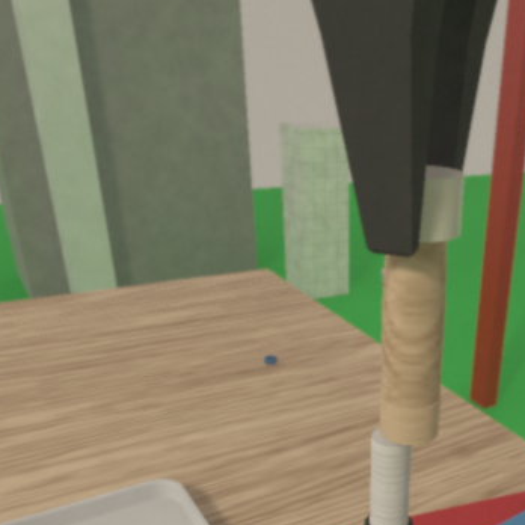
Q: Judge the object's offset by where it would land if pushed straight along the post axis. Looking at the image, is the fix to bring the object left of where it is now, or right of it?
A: The fix is to bring it left.
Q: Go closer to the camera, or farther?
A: Farther.
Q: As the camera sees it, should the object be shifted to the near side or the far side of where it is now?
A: the far side
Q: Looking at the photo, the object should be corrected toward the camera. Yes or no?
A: No
